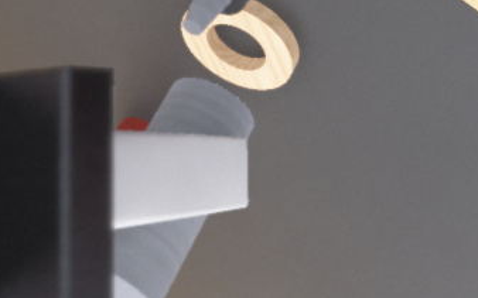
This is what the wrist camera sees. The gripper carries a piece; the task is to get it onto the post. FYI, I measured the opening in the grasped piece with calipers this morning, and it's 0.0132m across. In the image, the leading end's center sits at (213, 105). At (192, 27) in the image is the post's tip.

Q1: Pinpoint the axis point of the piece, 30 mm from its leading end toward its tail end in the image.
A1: (130, 253)

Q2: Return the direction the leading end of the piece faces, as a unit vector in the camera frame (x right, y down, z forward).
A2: [0.47, -0.74, 0.48]

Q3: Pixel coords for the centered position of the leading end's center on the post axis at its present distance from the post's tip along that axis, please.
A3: (182, 42)

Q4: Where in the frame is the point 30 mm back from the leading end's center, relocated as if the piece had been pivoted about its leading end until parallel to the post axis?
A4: (126, 248)

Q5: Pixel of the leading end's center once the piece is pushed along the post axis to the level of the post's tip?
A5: (221, 91)

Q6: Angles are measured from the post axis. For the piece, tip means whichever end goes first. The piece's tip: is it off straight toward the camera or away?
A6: Toward, by 2°.

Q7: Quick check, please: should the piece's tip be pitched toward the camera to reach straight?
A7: No

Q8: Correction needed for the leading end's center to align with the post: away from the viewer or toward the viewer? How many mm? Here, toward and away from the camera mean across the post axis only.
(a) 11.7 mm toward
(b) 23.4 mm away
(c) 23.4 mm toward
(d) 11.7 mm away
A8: a

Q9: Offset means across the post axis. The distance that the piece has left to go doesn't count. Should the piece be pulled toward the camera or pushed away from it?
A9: pulled
